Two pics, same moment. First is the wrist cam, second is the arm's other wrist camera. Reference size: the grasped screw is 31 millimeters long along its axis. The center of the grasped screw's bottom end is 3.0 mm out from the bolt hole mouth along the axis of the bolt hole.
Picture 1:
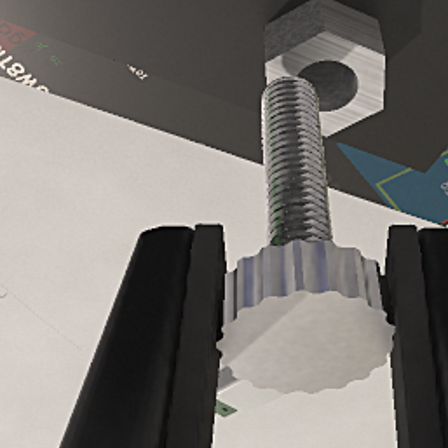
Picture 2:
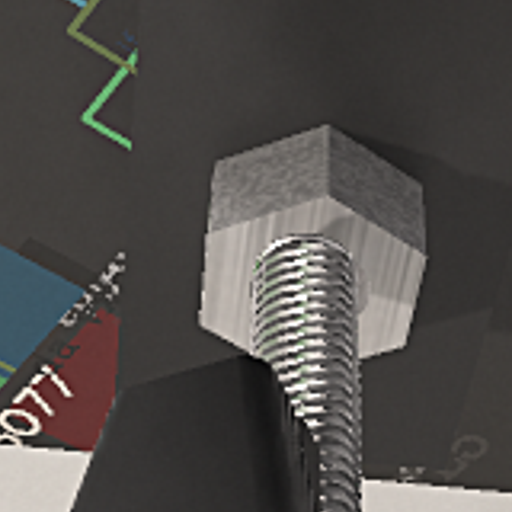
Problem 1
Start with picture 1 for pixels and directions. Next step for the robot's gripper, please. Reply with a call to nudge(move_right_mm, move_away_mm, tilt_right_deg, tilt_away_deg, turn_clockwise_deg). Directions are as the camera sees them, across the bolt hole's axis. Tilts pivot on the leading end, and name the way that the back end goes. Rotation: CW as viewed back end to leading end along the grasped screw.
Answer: nudge(4.0, 1.6, 0, 0, 0)
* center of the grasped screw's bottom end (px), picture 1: (289, 96)
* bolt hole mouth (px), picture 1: (325, 86)
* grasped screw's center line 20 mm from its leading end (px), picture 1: (299, 240)
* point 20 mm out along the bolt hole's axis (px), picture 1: (342, 223)
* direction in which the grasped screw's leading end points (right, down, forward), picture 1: [-0.06, -0.70, 0.72]
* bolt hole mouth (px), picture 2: (310, 291)
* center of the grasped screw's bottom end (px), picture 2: (305, 270)
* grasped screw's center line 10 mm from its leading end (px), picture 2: (303, 396)
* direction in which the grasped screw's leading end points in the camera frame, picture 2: [0.02, -0.72, 0.69]
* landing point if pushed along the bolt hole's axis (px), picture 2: (305, 236)
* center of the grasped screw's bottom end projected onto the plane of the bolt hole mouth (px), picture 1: (288, 79)
